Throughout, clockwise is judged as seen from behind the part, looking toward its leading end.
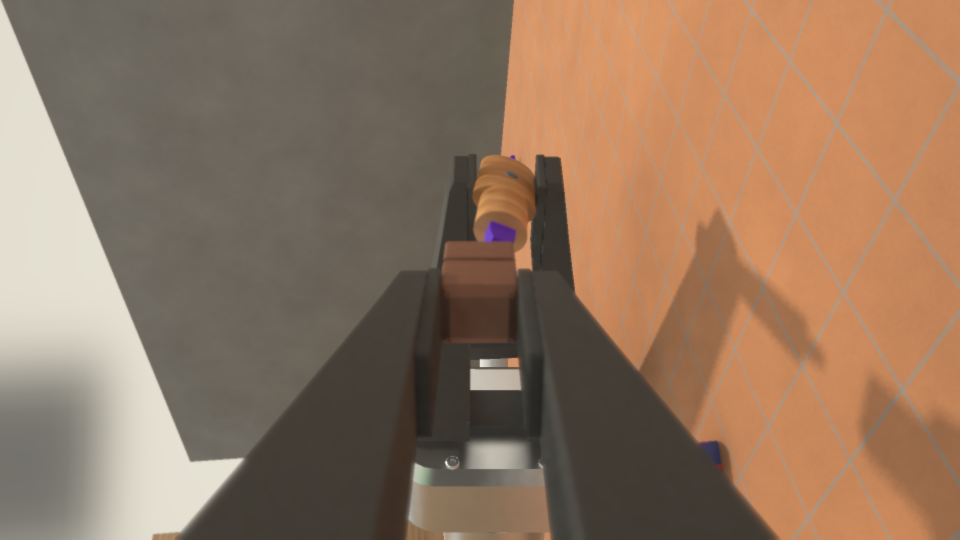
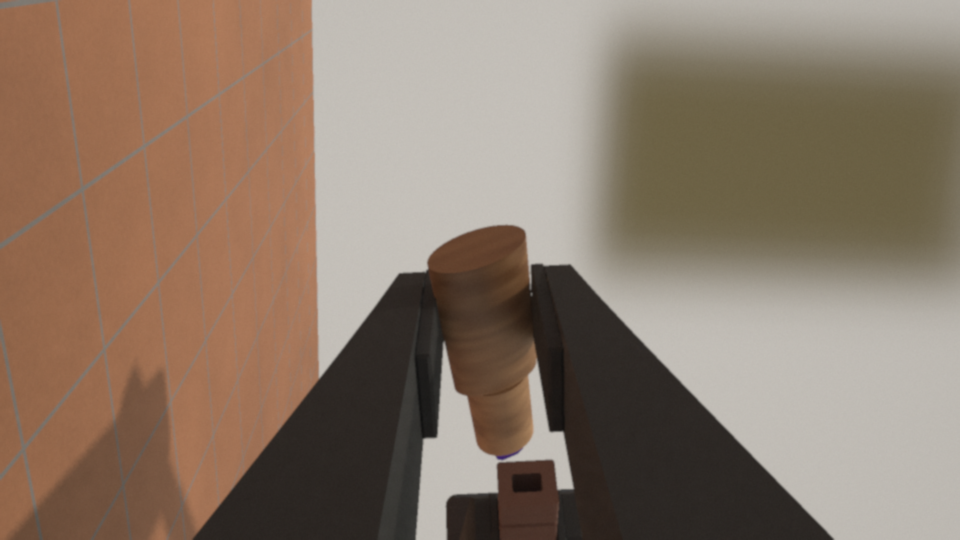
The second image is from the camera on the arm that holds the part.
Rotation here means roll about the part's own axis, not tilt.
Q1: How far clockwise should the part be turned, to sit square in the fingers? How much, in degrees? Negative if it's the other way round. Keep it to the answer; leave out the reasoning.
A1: 21

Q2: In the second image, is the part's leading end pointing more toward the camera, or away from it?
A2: away

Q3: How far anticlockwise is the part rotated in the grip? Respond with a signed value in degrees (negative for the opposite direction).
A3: 21
